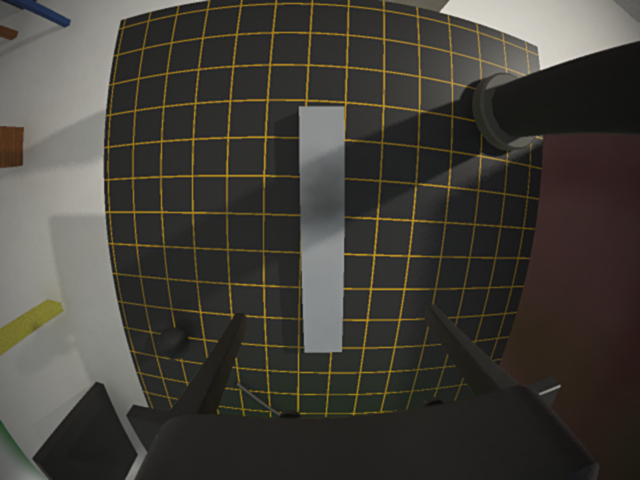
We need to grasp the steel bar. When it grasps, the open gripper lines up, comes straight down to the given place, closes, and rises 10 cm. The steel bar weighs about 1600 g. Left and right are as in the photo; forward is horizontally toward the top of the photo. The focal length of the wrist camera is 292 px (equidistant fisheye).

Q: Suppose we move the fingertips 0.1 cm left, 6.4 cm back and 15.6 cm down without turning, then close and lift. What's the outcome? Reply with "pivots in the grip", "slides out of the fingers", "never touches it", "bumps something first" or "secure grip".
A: pivots in the grip
